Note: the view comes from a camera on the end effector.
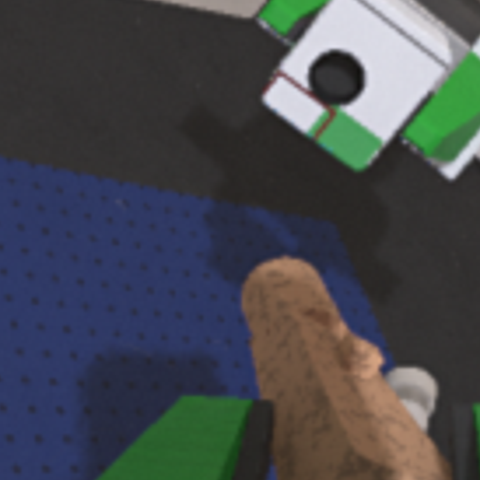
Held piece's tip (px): [281, 293]
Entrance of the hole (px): [336, 78]
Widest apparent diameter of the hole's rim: 57 px
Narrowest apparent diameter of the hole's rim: 55 px
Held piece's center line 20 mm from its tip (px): [325, 390]
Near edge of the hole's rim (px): [344, 51]
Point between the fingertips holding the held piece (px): [362, 420]
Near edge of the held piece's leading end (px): [290, 258]
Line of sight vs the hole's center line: 14 degrees
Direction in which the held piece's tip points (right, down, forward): [-0.32, -0.34, 0.88]
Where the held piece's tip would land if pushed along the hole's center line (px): [326, 130]
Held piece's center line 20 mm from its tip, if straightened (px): [256, 382]
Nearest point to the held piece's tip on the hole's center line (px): [294, 216]

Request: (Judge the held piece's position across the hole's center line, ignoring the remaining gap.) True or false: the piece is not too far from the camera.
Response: False

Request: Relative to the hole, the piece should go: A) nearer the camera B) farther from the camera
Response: A
